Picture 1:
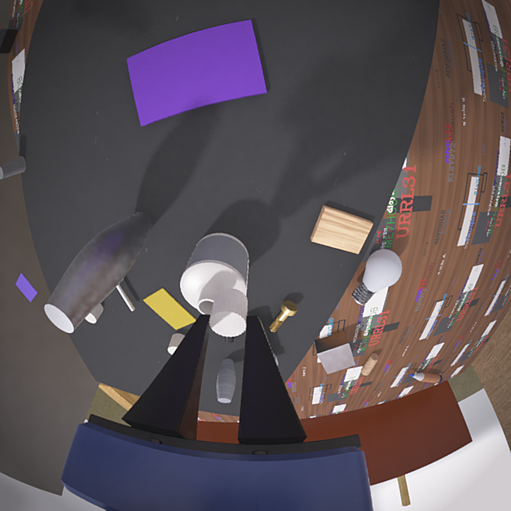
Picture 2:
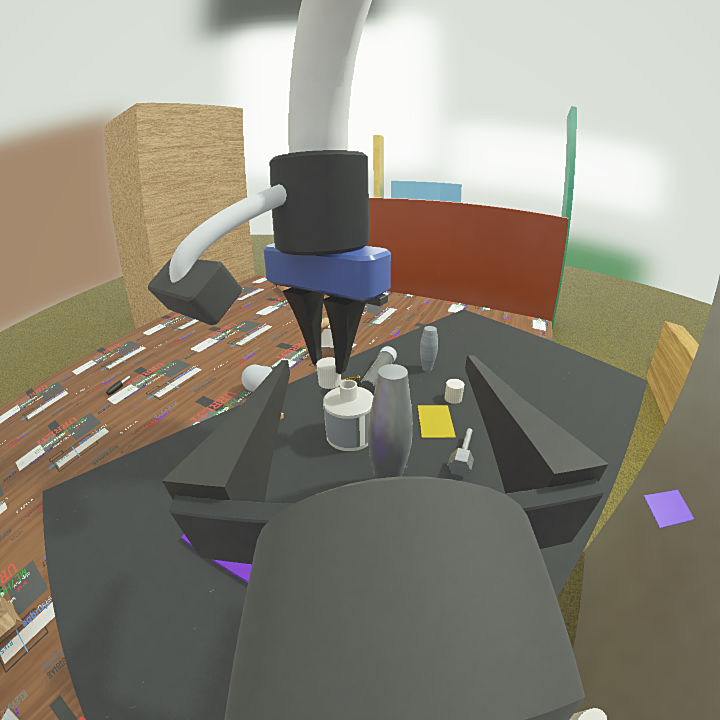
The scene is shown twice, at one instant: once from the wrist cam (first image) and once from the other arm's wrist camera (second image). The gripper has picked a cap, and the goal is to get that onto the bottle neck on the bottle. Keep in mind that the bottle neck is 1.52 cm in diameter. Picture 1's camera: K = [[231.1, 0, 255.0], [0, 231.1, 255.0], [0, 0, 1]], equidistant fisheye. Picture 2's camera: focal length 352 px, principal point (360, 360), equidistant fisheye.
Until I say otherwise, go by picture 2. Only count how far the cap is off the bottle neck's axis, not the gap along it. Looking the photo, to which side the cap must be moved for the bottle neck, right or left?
Right
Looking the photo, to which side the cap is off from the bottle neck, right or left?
Left
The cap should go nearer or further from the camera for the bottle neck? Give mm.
Nearer, 4.0 mm.
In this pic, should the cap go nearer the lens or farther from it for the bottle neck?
Nearer
